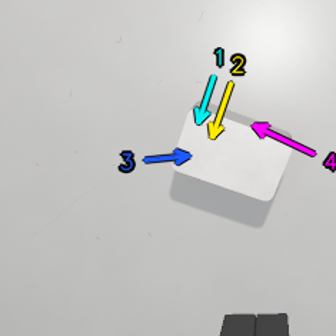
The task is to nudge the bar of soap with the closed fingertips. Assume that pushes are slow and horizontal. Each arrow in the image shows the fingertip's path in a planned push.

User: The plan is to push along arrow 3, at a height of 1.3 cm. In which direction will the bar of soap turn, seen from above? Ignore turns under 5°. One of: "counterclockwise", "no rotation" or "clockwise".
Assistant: no rotation
